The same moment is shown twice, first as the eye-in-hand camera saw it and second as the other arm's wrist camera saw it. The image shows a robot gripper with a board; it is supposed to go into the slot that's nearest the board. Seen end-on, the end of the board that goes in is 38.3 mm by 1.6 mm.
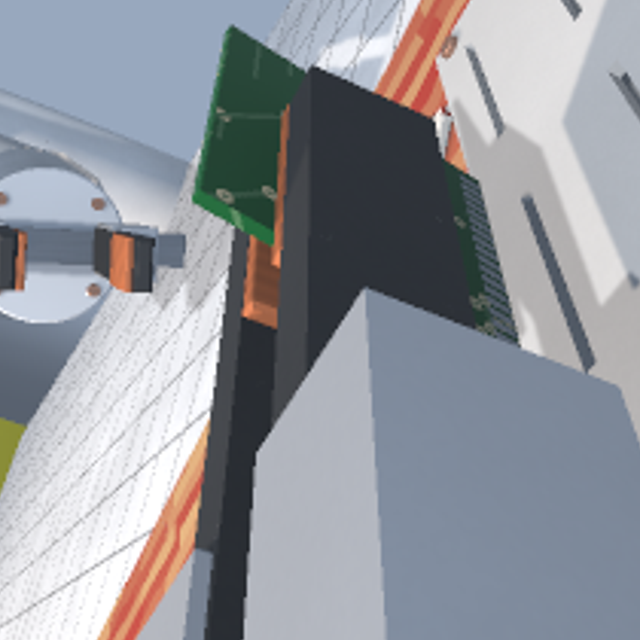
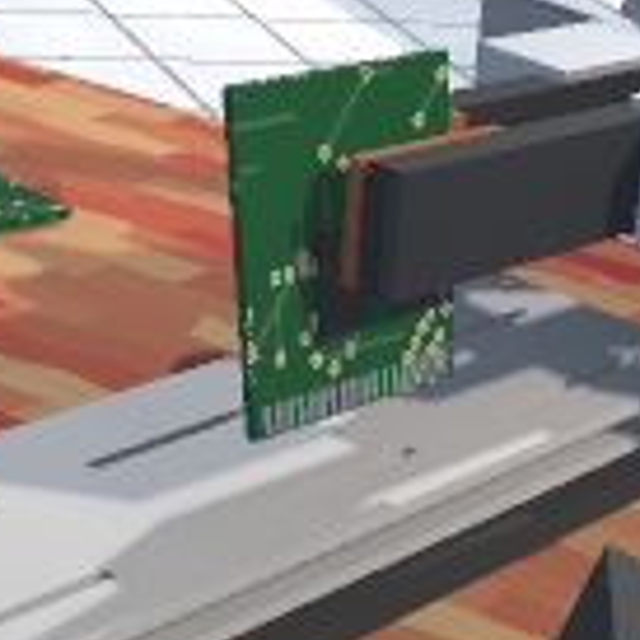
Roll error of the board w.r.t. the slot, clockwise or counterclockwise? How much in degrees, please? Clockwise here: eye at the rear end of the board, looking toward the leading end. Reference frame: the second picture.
clockwise, 2.2°
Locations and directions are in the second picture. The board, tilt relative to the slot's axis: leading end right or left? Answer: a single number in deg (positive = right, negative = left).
+6.8
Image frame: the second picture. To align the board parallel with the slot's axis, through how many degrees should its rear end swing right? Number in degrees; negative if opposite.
+6.8
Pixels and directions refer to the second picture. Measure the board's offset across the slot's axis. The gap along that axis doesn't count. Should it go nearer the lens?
Yes
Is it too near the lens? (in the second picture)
No
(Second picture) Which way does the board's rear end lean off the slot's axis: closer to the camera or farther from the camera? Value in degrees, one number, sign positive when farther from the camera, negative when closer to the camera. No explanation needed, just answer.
+5.7
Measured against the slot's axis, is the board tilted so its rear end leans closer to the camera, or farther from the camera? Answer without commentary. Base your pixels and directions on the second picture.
farther
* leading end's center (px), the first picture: (497, 269)
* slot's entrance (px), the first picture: (553, 268)
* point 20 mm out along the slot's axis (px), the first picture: (418, 212)
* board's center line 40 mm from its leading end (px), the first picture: (216, 101)
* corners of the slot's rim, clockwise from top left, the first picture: (528, 186), (596, 361), (585, 374), (520, 197)
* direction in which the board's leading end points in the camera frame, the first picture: [0.82, 0.48, 0.33]
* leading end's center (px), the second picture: (354, 406)
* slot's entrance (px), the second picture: (320, 486)
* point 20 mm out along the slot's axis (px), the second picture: (331, 336)
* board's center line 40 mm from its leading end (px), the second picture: (341, 70)
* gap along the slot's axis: 9.5 mm
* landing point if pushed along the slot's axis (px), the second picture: (349, 475)
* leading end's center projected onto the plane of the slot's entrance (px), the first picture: (562, 296)
